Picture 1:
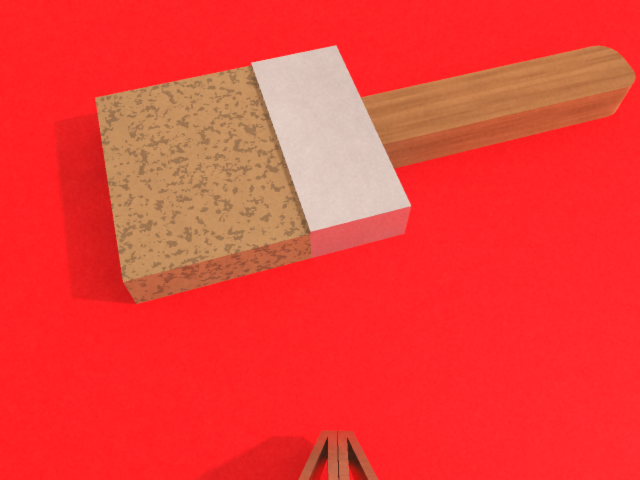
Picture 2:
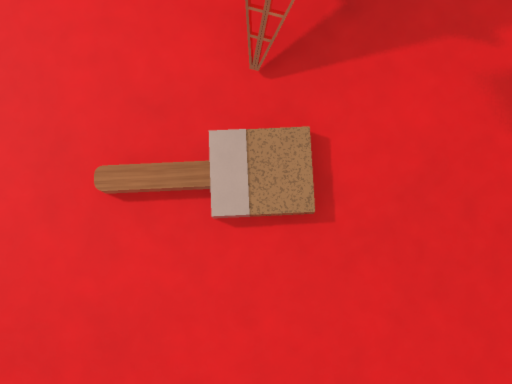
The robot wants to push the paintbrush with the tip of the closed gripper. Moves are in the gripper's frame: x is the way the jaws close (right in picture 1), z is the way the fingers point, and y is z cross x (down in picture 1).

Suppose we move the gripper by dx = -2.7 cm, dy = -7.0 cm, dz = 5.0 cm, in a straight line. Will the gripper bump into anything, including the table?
No

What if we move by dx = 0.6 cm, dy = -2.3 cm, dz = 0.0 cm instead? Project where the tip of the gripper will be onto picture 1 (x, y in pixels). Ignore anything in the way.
(373, 342)

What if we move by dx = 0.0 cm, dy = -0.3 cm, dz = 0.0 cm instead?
(337, 427)

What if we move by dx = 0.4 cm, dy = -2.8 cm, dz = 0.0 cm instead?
(362, 320)
